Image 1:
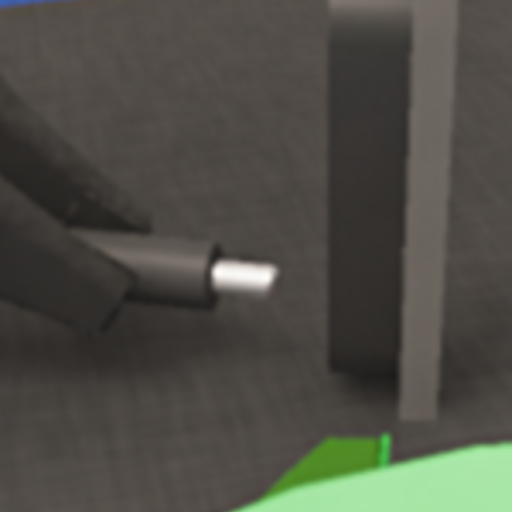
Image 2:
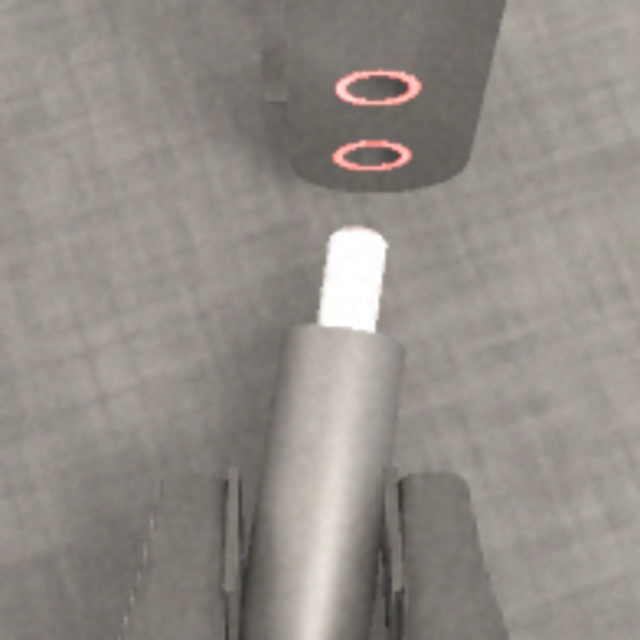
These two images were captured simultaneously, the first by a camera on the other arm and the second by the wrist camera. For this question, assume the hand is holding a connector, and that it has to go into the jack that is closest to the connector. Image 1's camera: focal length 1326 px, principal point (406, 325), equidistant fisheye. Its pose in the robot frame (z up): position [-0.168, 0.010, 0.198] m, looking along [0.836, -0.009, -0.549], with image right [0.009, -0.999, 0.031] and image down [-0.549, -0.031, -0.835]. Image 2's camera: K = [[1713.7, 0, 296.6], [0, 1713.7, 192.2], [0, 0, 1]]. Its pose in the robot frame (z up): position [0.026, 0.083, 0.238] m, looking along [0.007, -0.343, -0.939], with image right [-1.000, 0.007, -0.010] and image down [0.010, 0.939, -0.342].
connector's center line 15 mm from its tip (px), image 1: (191, 274)
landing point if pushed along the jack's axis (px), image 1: (331, 285)

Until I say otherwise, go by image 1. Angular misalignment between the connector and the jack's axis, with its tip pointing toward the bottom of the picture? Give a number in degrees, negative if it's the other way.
+4

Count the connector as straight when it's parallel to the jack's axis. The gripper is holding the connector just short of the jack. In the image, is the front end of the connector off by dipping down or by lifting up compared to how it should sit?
down
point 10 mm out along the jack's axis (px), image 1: (272, 305)
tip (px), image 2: (359, 233)

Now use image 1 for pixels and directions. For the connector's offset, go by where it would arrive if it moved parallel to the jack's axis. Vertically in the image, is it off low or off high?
High

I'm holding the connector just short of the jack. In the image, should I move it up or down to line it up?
down
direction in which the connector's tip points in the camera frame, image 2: [0.14, -0.93, 0.33]
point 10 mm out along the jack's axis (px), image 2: (374, 250)
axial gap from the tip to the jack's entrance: 9.3 mm
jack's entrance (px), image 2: (371, 156)
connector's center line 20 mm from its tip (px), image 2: (330, 436)

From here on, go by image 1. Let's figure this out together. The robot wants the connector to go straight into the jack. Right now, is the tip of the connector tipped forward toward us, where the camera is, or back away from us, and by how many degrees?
Forward toward us, 8 degrees.

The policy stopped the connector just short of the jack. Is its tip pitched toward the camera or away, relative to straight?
Its tip is pitched toward the camera.
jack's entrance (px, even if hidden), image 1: (331, 307)
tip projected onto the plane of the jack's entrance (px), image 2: (357, 143)
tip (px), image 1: (276, 283)
